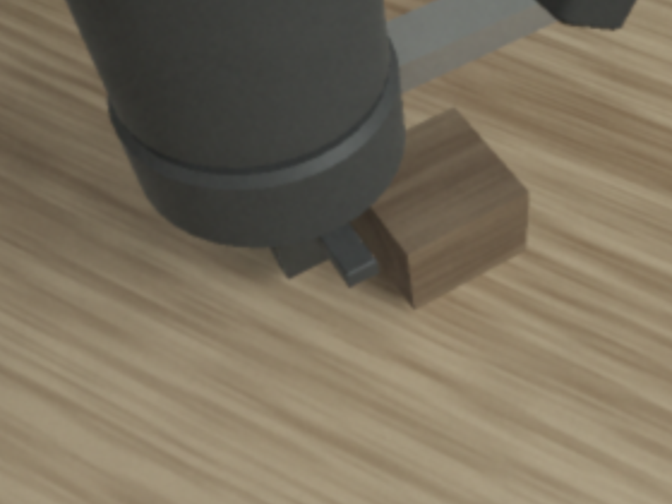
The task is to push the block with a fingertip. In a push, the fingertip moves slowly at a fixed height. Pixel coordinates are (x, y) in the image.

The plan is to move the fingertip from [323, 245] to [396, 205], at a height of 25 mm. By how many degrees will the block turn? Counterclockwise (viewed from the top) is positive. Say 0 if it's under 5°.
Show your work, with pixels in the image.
In the image, it goes mostly right.
The center of mass is at [434, 207]. Projected to the push's height, it's at [432, 186].
The push's line passes through the center of mass.
Pushing right, through the center of mass, slides it with almost no turn.
Answer: 0
